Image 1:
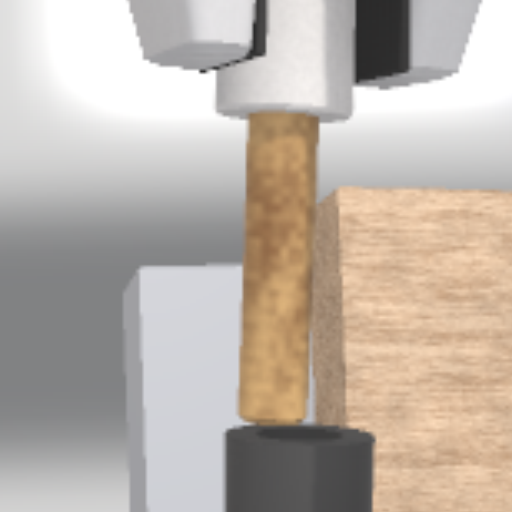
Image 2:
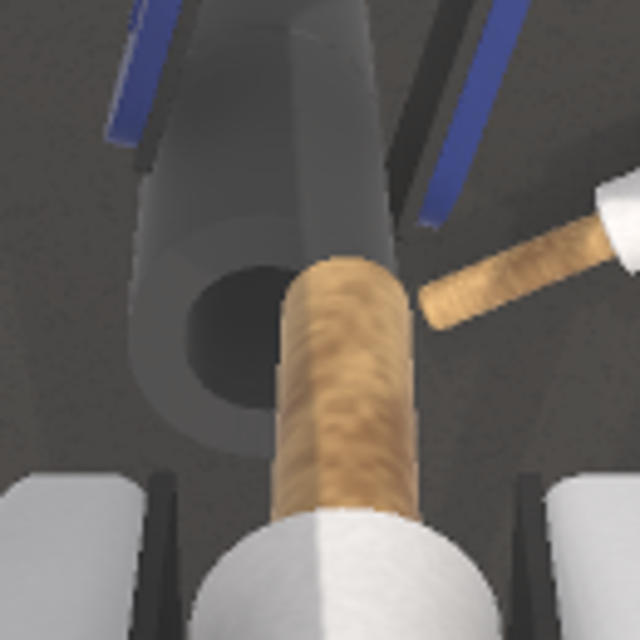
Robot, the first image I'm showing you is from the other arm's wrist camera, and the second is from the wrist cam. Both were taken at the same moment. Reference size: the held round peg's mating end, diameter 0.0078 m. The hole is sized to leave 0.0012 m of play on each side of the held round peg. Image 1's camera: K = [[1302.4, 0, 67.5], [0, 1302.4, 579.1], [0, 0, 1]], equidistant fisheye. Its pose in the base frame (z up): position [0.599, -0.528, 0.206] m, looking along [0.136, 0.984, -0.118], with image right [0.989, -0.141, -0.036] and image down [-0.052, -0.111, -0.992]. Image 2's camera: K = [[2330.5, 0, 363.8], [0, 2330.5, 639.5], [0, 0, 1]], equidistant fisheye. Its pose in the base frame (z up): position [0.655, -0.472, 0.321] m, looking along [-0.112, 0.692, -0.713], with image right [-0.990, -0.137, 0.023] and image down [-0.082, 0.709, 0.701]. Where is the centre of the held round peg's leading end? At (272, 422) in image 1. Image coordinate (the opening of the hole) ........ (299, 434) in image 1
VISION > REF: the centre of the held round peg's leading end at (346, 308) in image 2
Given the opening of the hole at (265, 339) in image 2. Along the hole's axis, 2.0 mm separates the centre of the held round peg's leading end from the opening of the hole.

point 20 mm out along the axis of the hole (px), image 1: (302, 260)
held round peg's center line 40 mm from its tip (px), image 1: (284, 62)
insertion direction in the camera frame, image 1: [0.01, 0.97, 0.26]
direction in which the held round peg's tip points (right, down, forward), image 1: [-0.02, 0.97, 0.25]
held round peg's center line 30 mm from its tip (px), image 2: (345, 586)
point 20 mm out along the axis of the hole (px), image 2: (266, 512)
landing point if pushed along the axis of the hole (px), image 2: (345, 293)
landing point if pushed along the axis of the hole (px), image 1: (271, 440)
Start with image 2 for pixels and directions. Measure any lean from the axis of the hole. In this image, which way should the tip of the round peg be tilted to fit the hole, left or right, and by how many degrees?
Left, 2 degrees
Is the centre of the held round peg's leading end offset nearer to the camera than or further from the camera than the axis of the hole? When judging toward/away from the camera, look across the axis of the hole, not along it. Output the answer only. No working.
nearer
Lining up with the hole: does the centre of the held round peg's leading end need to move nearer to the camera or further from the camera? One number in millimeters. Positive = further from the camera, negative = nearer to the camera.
3
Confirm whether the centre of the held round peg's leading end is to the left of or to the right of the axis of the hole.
right
